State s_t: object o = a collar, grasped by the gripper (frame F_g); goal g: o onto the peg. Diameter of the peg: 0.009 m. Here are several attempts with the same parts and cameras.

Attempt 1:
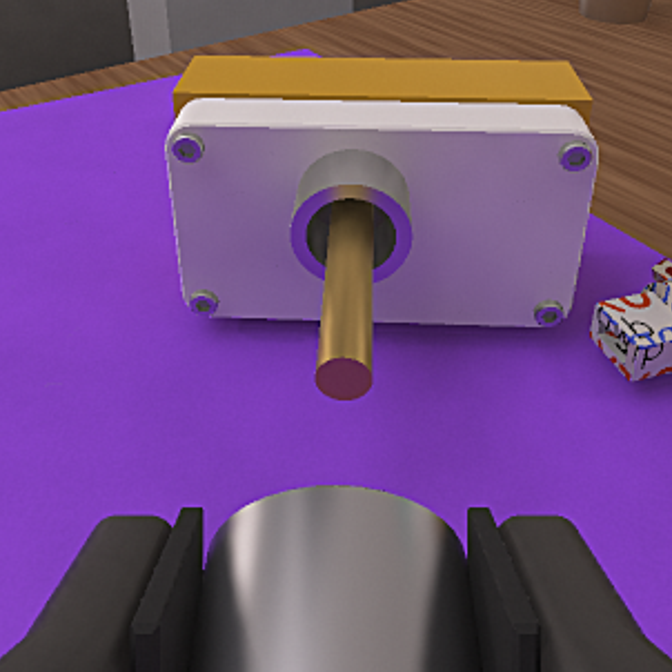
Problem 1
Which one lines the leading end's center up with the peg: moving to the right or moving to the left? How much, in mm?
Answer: left, 0.2 mm

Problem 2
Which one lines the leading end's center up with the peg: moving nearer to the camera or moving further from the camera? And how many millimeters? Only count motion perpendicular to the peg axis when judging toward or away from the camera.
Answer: further, 17.1 mm
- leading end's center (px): [336, 566]
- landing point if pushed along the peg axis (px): [349, 291]

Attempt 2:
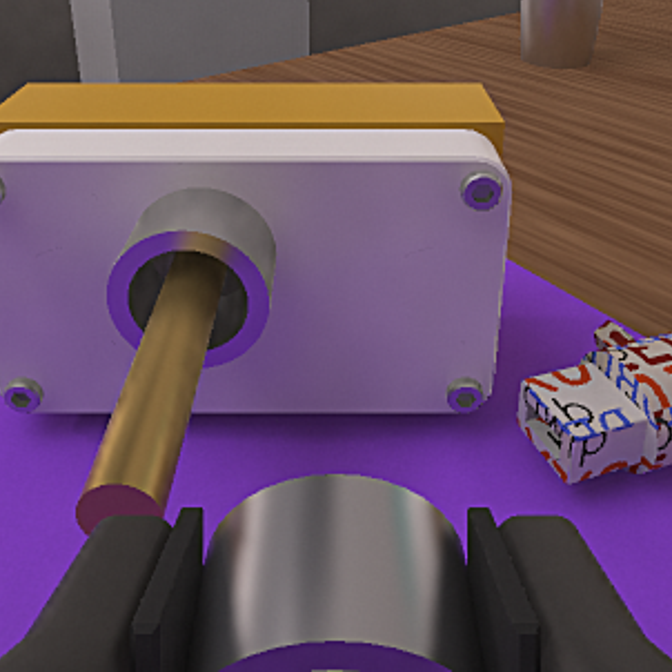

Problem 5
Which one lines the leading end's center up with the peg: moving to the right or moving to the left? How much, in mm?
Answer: left, 22.0 mm

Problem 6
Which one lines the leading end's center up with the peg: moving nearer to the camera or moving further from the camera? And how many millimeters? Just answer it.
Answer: further, 4.3 mm
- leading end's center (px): [335, 567]
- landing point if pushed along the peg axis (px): [335, 513]

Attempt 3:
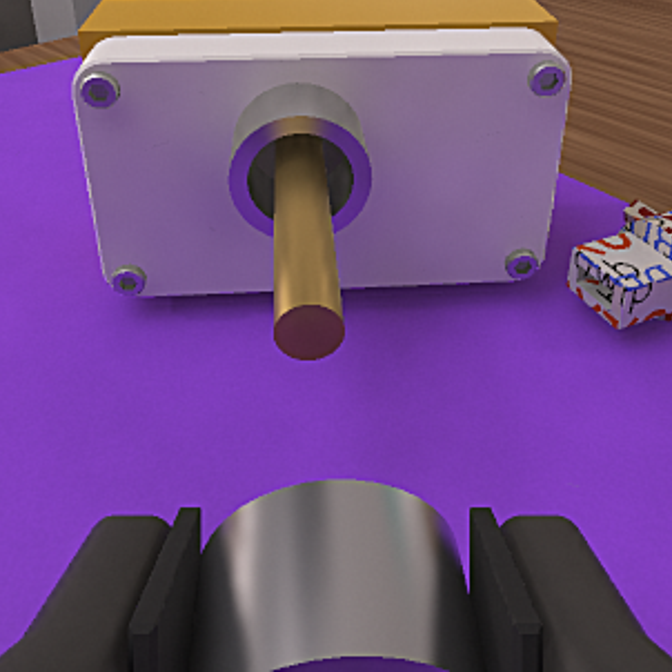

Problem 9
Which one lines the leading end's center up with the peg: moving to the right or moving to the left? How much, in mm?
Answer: left, 0.7 mm

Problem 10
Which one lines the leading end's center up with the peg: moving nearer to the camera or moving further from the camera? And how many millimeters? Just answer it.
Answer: nearer, 5.0 mm
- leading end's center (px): [329, 567]
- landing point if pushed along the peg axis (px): [316, 363]

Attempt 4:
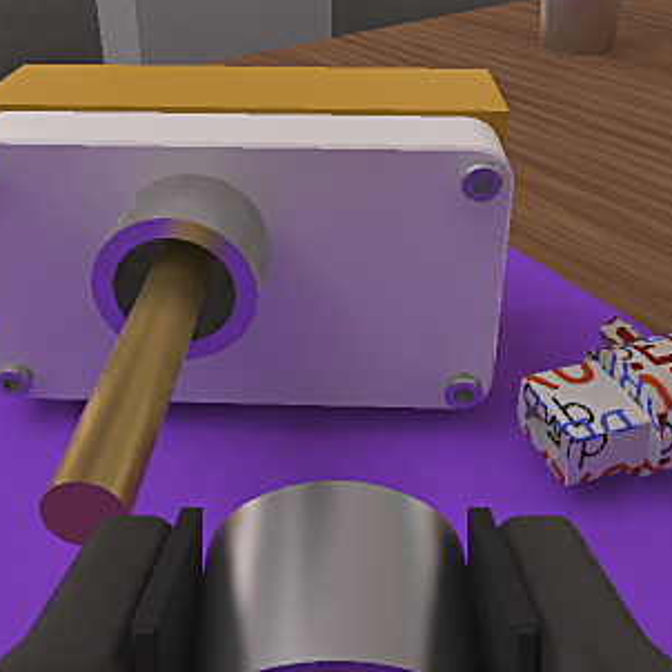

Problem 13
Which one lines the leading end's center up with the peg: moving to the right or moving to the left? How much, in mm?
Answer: left, 25.0 mm
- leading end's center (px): [335, 567]
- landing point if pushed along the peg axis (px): [336, 534]

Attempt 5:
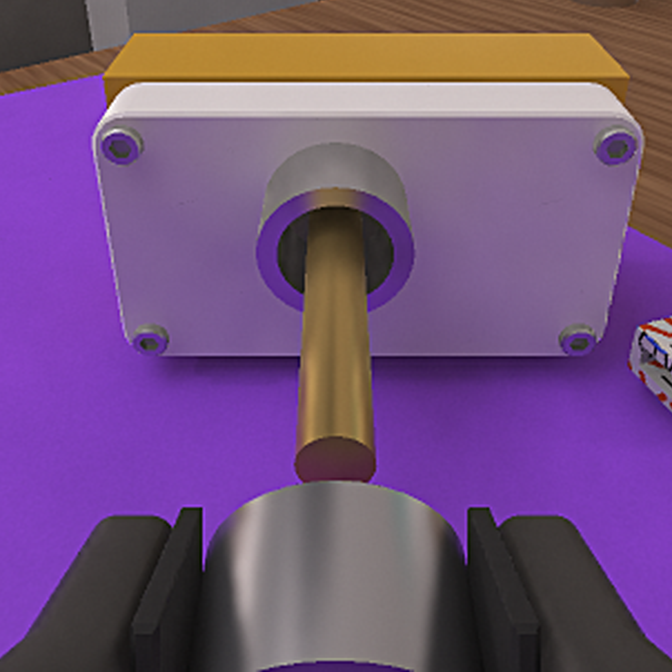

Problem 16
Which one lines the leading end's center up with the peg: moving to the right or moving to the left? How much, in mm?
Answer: 0.0 mm

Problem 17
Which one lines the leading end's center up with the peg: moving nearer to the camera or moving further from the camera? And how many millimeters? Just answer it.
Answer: 0.0 mm
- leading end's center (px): [335, 567]
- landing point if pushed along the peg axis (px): [335, 465]

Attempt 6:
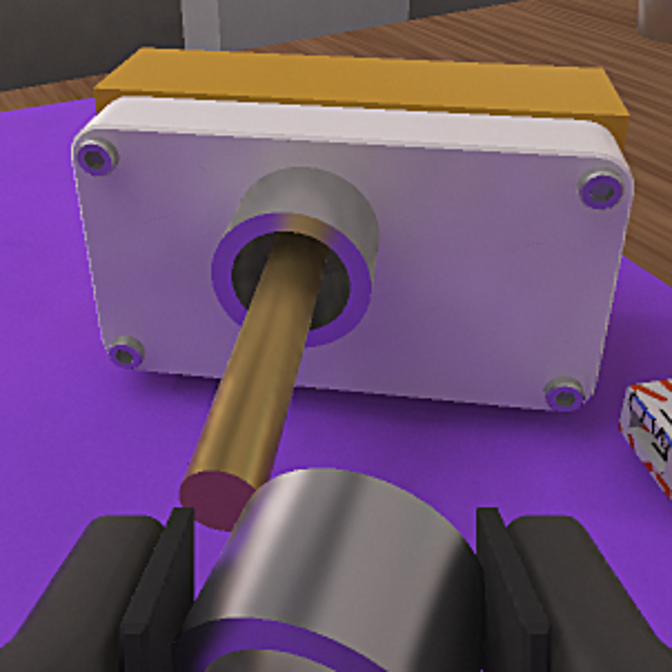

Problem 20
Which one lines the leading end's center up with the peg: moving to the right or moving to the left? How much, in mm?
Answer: left, 15.0 mm

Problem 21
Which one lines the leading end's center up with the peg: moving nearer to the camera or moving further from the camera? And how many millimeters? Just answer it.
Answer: further, 2.8 mm
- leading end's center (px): [359, 568]
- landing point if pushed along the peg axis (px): [365, 517]

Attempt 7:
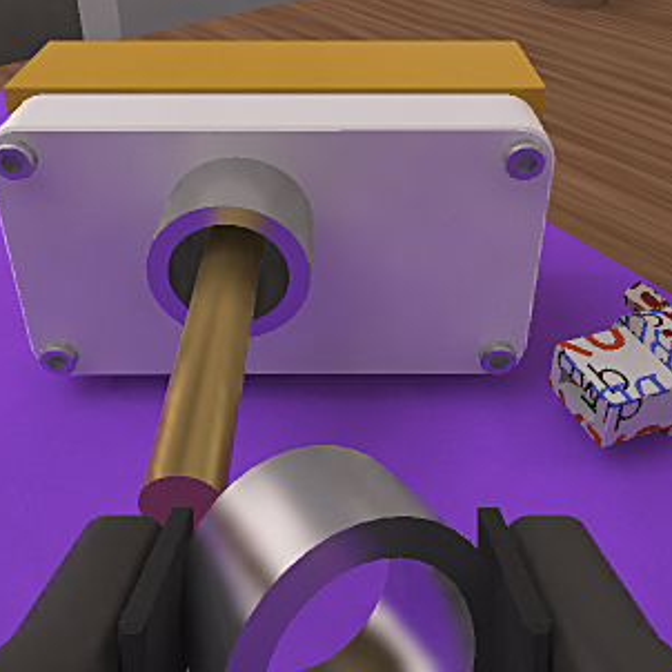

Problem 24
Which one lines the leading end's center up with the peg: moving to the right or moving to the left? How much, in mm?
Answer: left, 12.9 mm

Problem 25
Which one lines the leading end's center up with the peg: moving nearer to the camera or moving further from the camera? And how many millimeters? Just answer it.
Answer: further, 1.8 mm
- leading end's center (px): [303, 574]
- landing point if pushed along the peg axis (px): [306, 505]

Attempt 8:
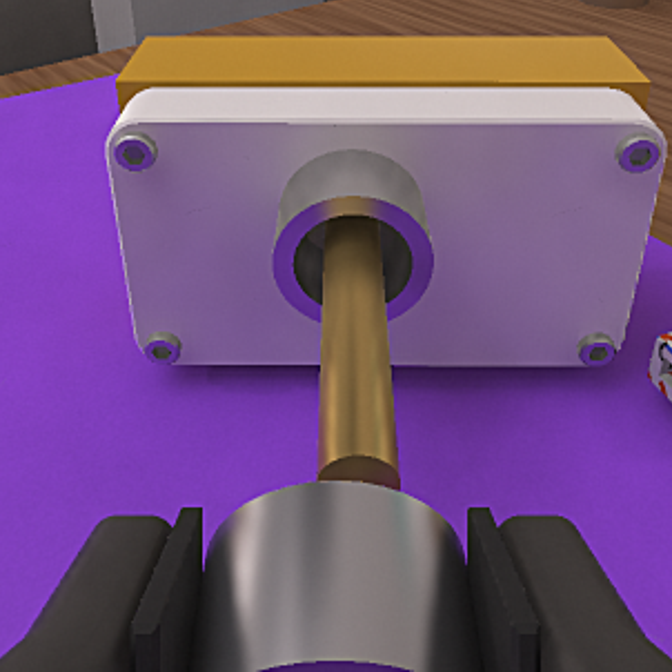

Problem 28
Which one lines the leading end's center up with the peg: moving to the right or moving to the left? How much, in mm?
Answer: right, 2.4 mm

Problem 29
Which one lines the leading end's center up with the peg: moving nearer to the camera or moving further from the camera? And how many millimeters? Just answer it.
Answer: further, 0.1 mm
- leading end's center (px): [335, 567]
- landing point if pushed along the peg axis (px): [335, 484]
